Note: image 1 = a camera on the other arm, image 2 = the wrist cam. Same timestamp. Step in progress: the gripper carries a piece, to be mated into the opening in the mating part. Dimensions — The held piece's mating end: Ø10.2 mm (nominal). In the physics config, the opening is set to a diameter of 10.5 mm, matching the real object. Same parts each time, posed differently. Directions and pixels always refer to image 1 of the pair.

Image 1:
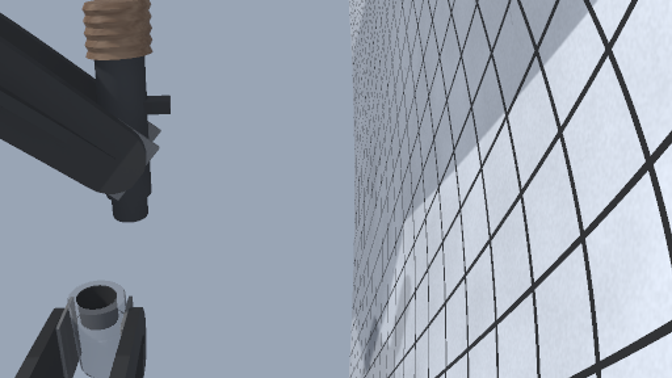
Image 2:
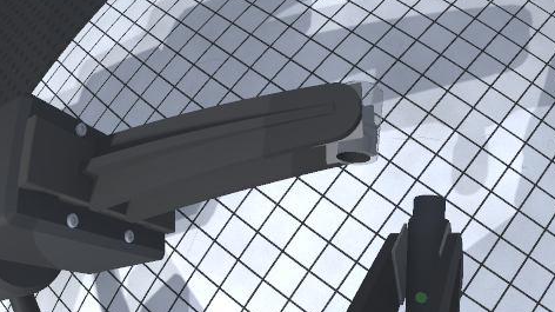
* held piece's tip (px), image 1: (130, 214)

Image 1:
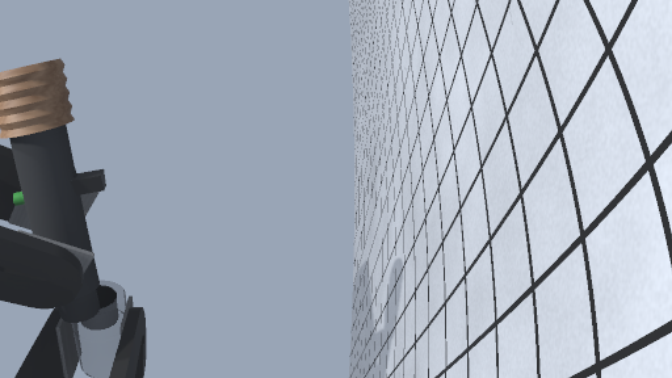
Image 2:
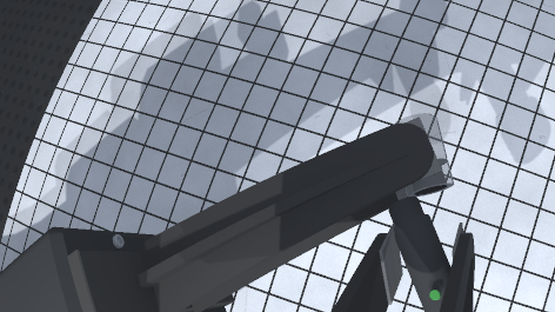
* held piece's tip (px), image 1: (80, 312)

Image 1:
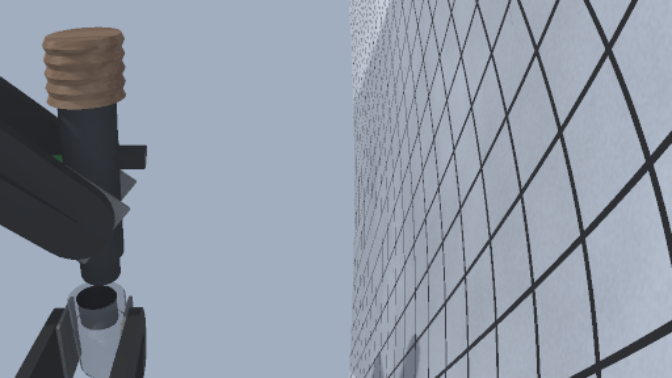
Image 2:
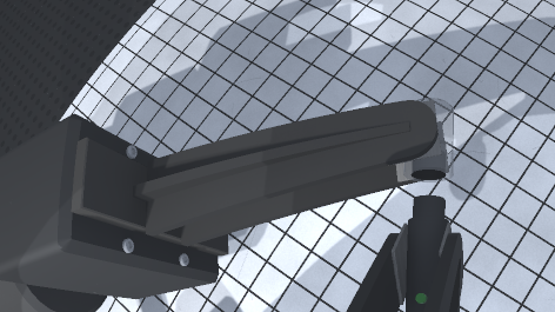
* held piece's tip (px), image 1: (101, 274)

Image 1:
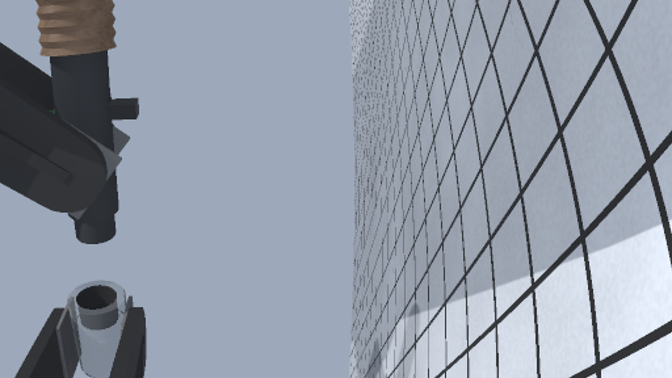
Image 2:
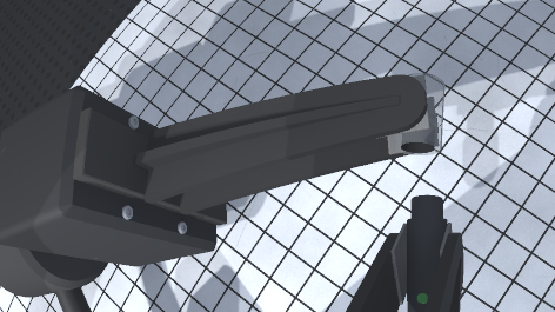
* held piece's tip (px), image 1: (96, 235)

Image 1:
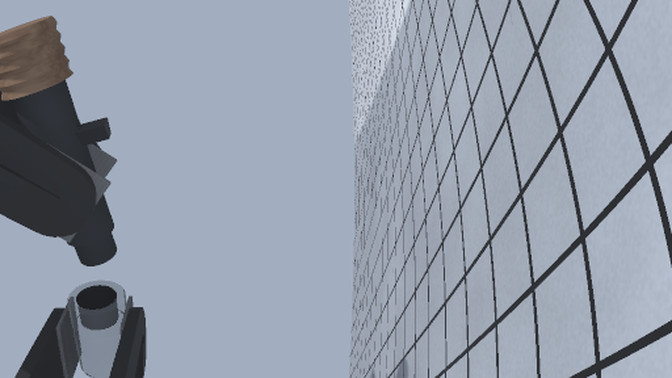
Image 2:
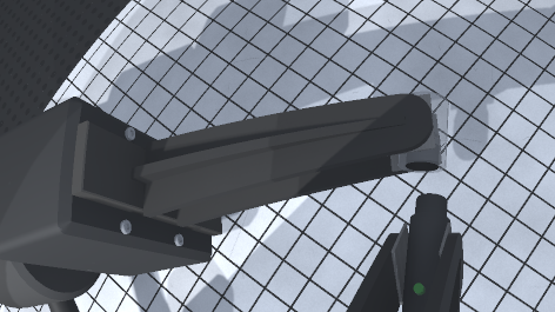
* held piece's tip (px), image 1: (98, 255)

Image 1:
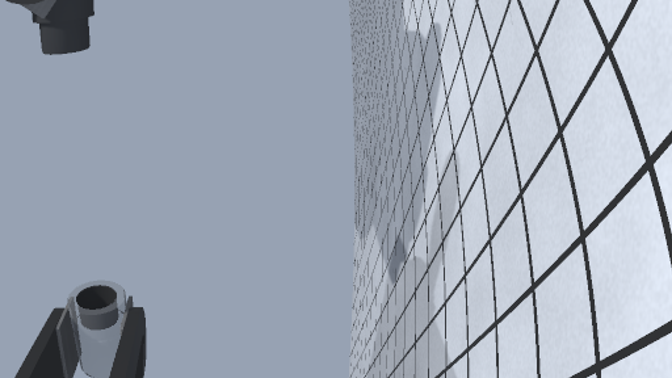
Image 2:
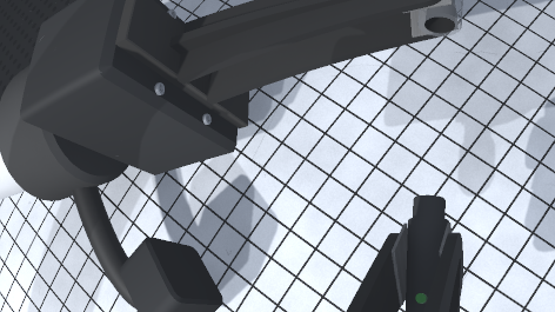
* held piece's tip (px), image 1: (66, 50)
